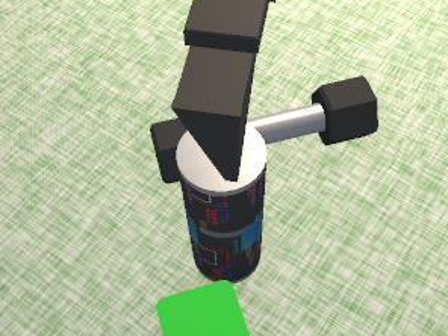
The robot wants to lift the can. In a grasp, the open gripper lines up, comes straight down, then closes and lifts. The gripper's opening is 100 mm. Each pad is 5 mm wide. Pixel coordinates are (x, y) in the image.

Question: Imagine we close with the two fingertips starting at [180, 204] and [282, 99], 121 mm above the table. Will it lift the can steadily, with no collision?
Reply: Yes.
